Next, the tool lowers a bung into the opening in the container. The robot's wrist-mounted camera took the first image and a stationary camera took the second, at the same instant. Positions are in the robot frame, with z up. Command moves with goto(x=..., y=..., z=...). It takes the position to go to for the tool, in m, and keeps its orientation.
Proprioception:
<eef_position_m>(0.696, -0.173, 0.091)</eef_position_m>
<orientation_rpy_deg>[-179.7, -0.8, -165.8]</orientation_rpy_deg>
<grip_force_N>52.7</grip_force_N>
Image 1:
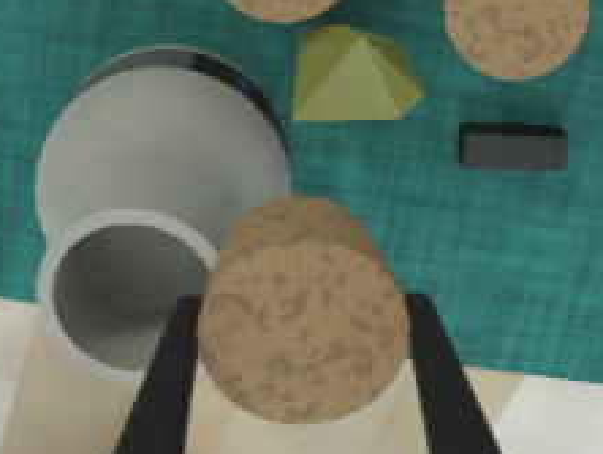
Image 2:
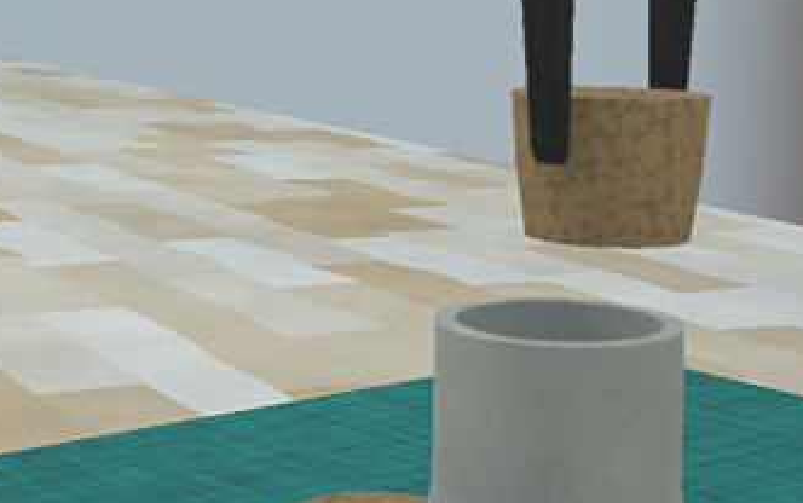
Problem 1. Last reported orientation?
[-179.7, -0.8, -165.8]

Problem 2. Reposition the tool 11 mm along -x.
goto(x=0.685, y=-0.173, z=0.091)
